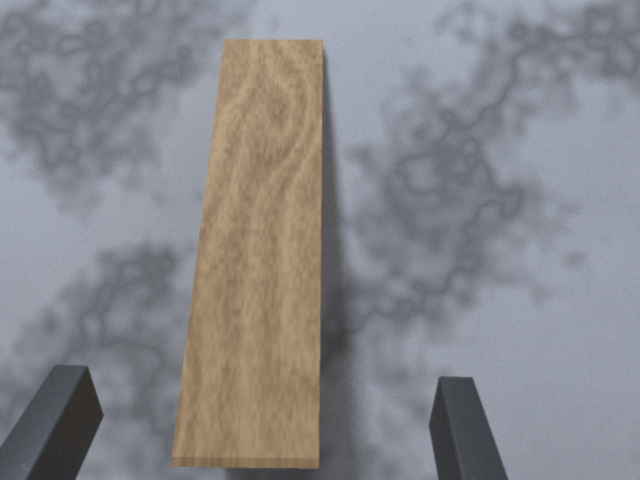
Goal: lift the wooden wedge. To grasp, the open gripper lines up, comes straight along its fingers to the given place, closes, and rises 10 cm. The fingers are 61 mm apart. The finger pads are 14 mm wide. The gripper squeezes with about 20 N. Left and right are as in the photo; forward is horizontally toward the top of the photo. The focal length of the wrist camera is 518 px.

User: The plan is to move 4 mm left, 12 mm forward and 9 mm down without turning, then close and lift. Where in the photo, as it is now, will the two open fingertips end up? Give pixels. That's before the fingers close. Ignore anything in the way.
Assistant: (99, 323) and (402, 332)

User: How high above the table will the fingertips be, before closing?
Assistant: 49 mm

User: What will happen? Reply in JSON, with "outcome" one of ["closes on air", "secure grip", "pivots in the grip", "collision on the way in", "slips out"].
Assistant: {"outcome": "closes on air"}

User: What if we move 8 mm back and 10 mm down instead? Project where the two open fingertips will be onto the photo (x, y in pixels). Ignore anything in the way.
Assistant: (116, 425) and (423, 434)

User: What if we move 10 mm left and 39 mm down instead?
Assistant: (124, 365) and (363, 372)
